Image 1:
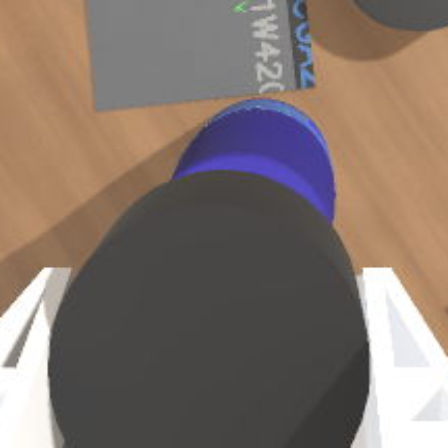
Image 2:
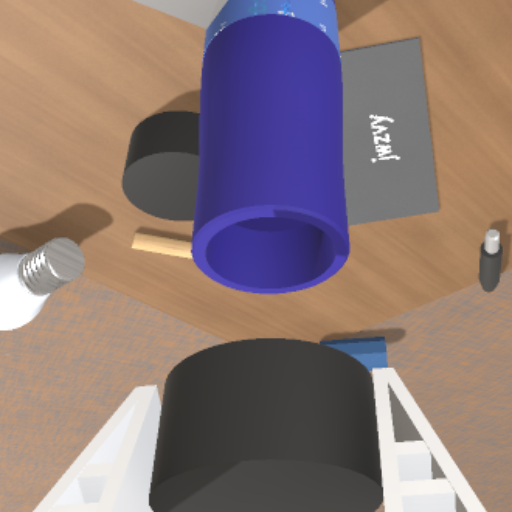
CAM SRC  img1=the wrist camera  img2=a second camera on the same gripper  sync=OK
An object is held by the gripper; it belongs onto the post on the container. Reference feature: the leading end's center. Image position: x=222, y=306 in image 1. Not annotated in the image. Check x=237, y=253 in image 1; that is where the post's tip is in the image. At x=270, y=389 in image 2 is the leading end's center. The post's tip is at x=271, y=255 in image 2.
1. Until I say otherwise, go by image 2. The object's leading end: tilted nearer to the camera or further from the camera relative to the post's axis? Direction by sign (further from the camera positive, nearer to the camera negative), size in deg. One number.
3
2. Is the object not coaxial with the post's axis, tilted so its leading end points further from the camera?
yes
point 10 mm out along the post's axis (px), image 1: x=232, y=271
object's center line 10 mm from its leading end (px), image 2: x=268, y=450
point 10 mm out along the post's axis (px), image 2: x=270, y=301
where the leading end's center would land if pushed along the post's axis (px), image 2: x=271, y=255
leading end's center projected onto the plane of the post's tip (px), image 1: x=237, y=252
